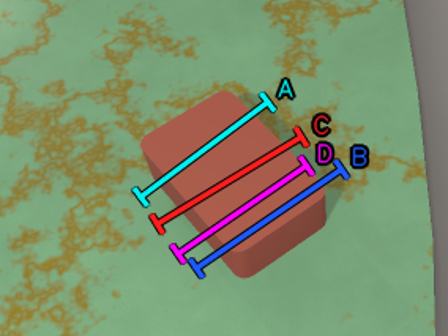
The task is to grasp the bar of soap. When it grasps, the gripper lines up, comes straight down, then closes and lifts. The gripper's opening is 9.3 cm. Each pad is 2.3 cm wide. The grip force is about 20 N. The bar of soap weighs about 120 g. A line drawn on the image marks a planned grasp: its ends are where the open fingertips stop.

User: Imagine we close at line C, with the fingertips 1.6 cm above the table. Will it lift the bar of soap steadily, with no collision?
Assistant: Yes.
